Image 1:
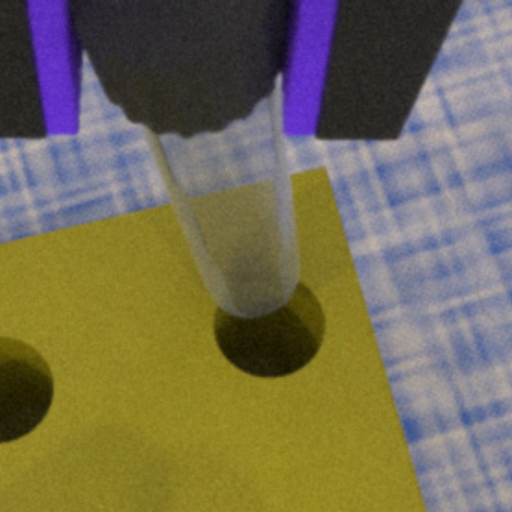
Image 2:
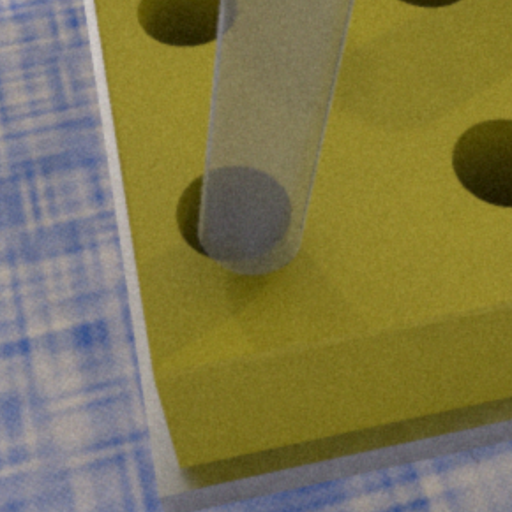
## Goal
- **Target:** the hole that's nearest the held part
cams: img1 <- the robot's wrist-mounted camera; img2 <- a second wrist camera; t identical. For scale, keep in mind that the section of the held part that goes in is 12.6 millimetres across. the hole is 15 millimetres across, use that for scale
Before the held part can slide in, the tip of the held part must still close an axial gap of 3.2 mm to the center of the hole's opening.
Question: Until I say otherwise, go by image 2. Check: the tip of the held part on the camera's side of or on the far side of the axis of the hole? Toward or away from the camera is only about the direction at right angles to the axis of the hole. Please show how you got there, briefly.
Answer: Image 2: tip at [249, 238], hole at [233, 212]
Image 1: tip at [252, 272], hole at [269, 324]
Let g be the gap along the axis, d the offset away from image 2's camera, and s the offset to the right in image 2
s ≈ 1.6 mm
In image 2 it looks -3.4 mm out along the axis: 0.56 g + 0.83 d - 0.01 s = -3.4
In image 1 it looks 6.3 mm out along the axis: 0.39 g - 0.88 d - 0.26 s = 6.3
Solving: g = 3.2 mm, d = -6.2 mm
=> camera's side
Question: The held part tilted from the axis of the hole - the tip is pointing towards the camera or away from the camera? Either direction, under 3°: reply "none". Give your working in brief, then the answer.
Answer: Tip at [249, 238]
30 mm back along its center line: [279, 48]
If it were straight, that would be at [237, 74]
The difference has a component of 26.3 px away from the camera
At about 7.55 px/mm, that's 26.3 / 7.55 = 3.5 mm
Its top leans asin(3.5 / 30) = 7° that way, so its tip points towards the camera
=> towards
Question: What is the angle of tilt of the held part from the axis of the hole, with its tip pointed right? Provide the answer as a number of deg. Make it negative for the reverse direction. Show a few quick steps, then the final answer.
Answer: Tip at [249, 238]
30 mm back along its center line: [279, 48]
If it were straight, that would be at [237, 74]
The difference has a component of 45.1 px right
At about 10.13 px/mm, that's 45.1 / 10.13 = 4.5 mm
Its top leans asin(4.5 / 30) = 9° that way, so its tip points left
=> -9
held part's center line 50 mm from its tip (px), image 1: [203, 85]
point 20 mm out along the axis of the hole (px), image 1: [281, 255]
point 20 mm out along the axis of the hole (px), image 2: [224, 112]
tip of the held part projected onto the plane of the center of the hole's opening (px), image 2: [250, 251]
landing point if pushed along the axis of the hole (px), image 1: [251, 283]
